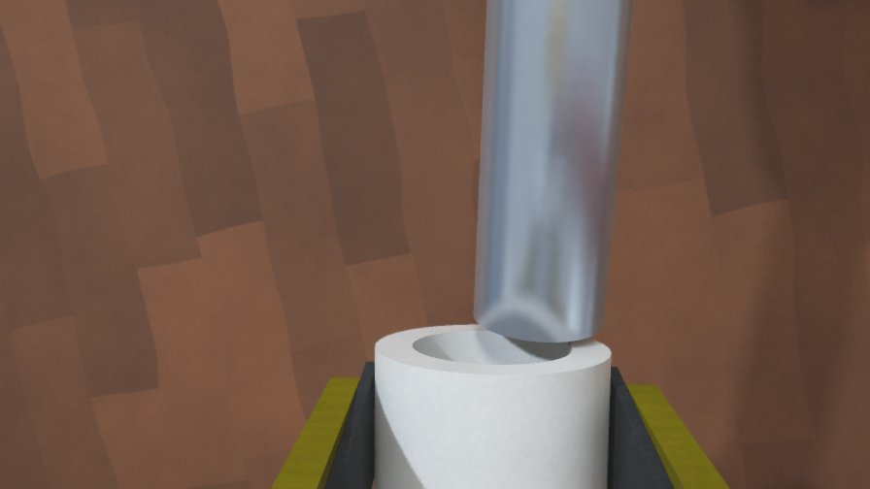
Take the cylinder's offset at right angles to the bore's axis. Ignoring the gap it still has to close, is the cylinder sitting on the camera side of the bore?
No

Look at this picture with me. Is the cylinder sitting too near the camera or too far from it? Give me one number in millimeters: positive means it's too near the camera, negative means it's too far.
-7.9 mm

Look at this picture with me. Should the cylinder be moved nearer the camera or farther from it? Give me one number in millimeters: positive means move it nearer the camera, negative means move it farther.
+7.9 mm

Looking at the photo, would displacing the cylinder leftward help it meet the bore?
Yes

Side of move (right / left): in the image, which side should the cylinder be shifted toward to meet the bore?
Left

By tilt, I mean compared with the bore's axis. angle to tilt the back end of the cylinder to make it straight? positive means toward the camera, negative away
-11°

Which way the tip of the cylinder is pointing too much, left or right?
It points too much to the left.

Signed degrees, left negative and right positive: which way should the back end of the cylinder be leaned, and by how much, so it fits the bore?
-2°
